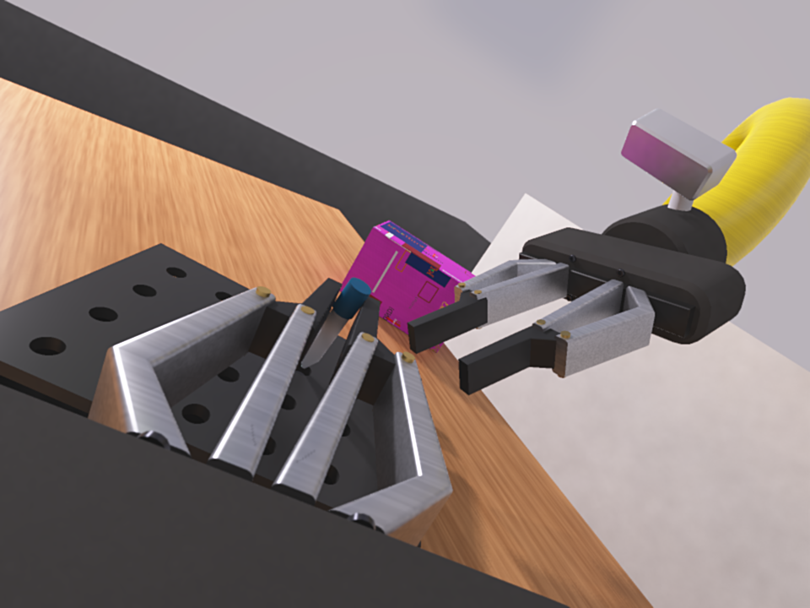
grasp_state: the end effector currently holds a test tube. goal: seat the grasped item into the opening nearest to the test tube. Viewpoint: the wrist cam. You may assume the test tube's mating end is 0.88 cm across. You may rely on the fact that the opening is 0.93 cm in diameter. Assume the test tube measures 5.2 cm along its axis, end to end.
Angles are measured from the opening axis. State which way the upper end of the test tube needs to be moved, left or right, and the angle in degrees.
Left, 5 degrees
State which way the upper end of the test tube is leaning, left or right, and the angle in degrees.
Right, 5 degrees
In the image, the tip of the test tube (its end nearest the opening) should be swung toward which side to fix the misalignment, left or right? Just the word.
right
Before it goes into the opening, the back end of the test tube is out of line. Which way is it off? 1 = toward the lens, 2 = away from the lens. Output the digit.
1
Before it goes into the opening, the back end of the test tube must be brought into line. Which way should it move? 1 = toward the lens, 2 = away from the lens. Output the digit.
2
